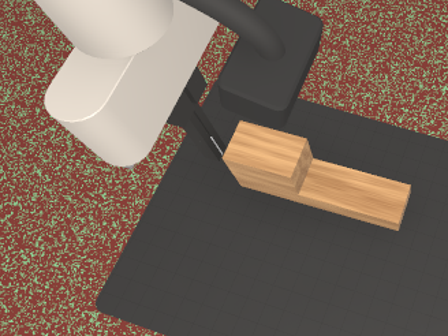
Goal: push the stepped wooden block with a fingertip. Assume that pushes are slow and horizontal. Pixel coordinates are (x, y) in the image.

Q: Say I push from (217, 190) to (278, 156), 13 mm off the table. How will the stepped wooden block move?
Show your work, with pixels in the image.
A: In the image, it goes mostly right.
The center of mass is at (301, 174).
The push's line passes above the center of mass.
Pushing right, above the center of mass, turns it clockwise.
Answer: It slides, and turns clockwise by about 30° (seen from above).
